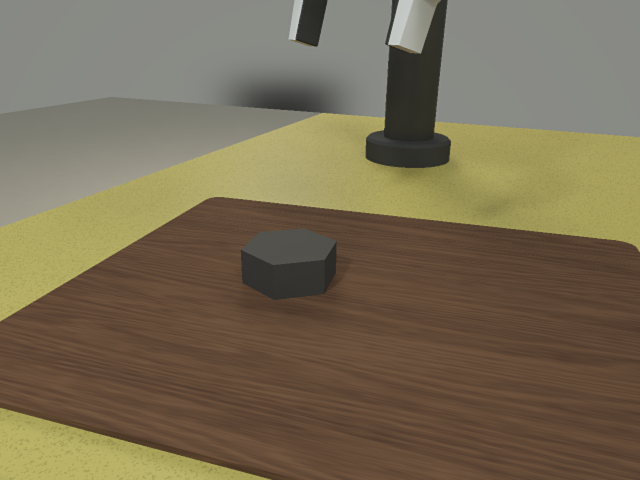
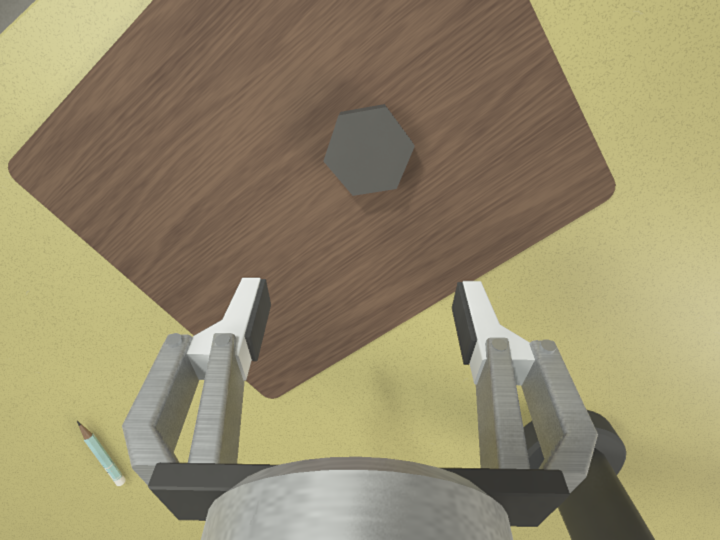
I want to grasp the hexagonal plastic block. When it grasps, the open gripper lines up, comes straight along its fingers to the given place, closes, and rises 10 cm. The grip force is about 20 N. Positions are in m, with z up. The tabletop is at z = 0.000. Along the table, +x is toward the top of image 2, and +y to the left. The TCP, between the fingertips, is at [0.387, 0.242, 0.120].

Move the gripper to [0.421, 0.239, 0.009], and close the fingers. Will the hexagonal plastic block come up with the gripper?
Yes
